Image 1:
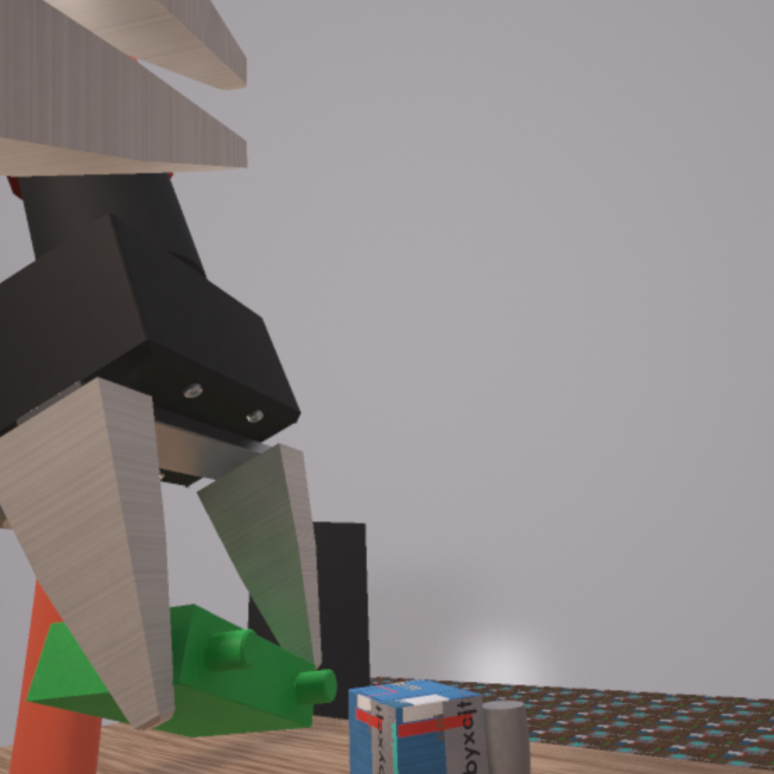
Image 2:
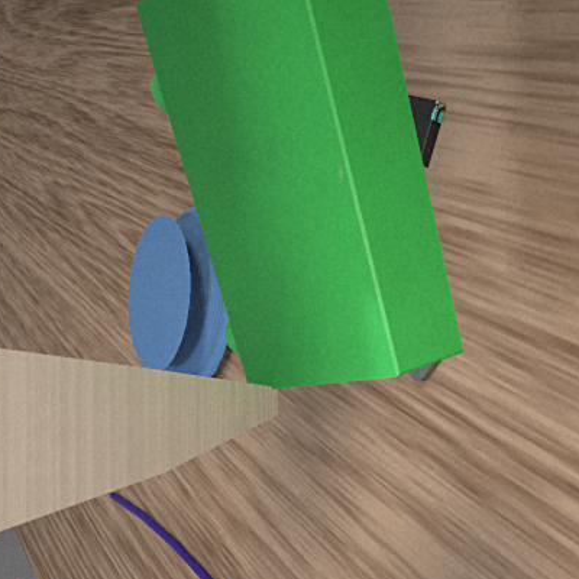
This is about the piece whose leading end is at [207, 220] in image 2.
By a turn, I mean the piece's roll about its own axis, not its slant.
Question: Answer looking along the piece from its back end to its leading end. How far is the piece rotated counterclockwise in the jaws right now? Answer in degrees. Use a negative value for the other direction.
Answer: 18
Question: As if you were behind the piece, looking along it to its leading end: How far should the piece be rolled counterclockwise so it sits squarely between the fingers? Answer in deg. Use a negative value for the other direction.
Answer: -18
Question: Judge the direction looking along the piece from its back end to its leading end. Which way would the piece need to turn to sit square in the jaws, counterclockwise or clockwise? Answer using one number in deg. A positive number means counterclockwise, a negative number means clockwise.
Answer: -18
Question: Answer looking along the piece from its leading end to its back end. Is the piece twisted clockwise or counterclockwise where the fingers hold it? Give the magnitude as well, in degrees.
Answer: clockwise, 18°
